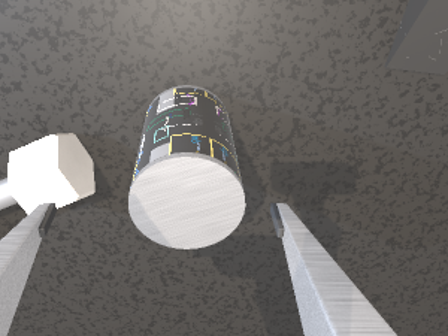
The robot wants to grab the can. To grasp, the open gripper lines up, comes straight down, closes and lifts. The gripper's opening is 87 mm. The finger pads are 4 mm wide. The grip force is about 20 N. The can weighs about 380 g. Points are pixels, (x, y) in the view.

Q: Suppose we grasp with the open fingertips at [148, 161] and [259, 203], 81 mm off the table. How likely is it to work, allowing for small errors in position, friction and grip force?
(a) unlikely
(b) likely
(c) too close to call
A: a
